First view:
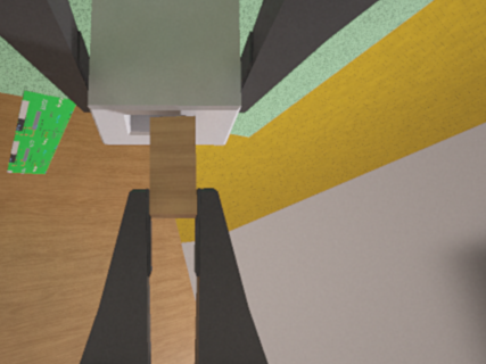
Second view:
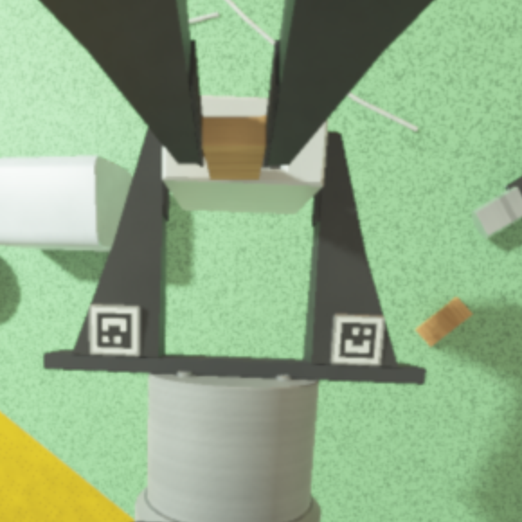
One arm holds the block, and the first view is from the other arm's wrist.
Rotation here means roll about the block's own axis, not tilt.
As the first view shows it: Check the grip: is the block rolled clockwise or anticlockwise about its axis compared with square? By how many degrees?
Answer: 0°
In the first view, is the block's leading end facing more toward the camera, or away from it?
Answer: away
